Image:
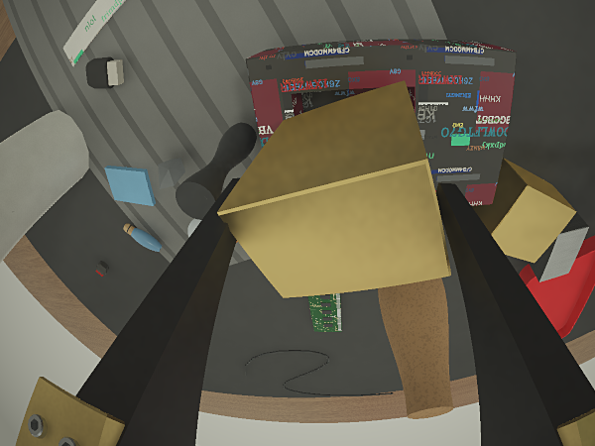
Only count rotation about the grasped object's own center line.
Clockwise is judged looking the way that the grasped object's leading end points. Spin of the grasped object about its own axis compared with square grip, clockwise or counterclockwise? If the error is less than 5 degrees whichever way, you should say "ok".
counterclockwise
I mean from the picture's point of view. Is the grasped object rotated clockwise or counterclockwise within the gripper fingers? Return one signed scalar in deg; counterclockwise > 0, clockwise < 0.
23
